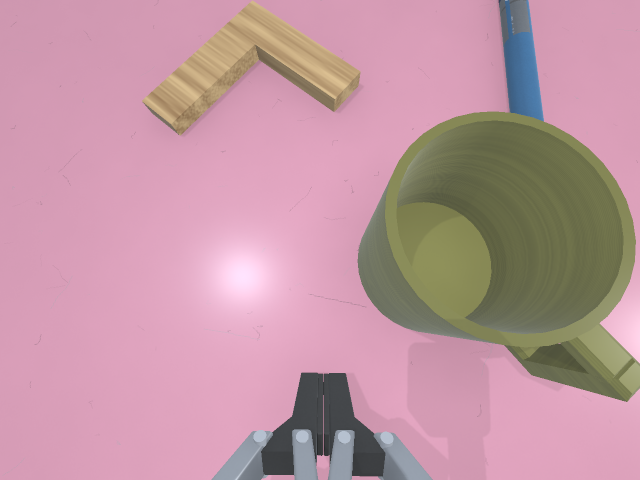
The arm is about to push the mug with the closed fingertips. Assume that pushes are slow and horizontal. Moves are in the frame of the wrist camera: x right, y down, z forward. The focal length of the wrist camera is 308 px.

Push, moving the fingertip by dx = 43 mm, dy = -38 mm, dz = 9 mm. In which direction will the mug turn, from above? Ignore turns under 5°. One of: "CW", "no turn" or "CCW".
no turn

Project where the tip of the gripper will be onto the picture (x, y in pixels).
(409, 296)
